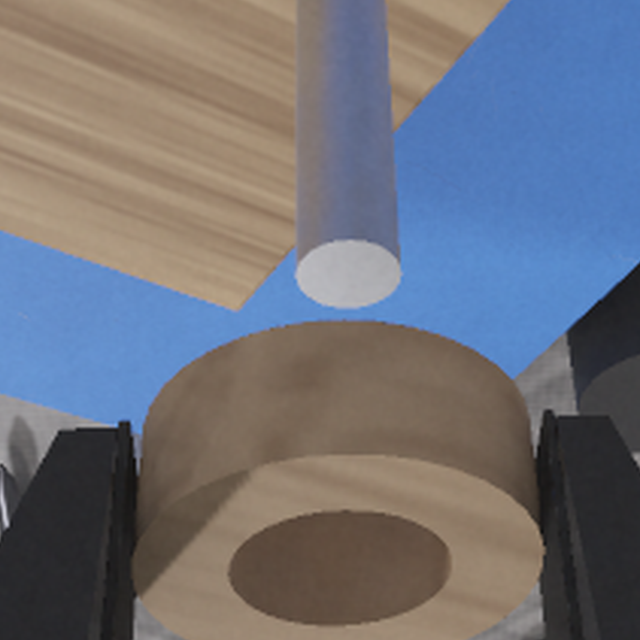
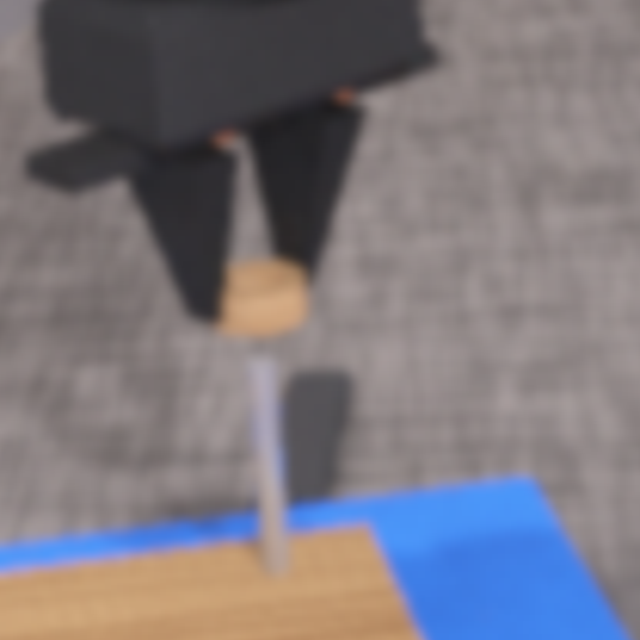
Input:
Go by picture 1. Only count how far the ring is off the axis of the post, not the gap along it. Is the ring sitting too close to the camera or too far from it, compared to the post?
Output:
Too far
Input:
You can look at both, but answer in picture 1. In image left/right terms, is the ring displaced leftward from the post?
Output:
Yes
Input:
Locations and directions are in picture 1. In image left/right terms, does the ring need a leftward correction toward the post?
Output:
No
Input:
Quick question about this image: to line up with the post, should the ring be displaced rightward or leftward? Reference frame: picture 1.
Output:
It should be displaced rightward.
